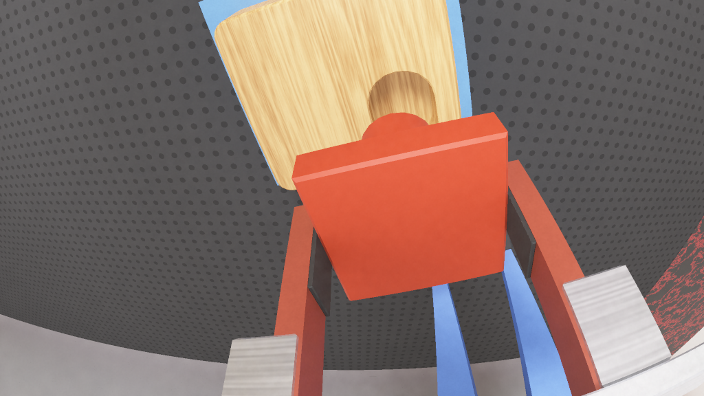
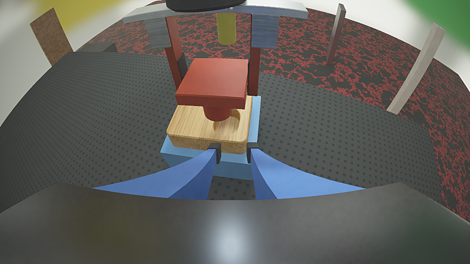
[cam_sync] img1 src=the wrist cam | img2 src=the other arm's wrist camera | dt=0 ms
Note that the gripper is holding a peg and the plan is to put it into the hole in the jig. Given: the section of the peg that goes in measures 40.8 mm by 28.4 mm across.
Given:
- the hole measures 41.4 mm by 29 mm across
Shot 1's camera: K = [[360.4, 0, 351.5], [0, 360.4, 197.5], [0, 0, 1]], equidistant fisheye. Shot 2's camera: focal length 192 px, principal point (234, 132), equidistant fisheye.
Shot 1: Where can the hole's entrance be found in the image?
(404, 116)

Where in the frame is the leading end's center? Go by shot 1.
(401, 158)

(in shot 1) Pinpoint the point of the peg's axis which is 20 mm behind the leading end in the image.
(407, 190)

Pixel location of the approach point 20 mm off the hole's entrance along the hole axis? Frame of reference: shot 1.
(411, 139)

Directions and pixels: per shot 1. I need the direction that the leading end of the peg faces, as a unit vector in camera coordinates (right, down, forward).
[0.00, -0.63, 0.77]

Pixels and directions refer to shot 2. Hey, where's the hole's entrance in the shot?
(226, 120)

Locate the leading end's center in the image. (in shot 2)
(219, 107)

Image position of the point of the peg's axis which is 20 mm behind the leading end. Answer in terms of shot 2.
(217, 92)

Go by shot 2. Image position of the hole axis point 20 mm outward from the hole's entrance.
(225, 108)

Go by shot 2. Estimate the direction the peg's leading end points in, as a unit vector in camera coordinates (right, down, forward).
[0.03, 0.60, 0.80]

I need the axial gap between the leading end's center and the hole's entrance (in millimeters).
25

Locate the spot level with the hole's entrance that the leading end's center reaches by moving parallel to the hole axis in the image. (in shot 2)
(221, 122)

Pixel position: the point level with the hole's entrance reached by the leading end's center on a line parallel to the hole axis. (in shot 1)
(394, 126)

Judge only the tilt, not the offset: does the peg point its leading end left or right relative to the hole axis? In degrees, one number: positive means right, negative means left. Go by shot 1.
-1

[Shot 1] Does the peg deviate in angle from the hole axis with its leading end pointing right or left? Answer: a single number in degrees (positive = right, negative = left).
-1

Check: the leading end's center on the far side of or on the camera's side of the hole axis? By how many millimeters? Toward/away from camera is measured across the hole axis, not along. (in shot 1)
4 mm to the far side

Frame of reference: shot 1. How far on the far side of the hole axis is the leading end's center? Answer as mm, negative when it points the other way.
4
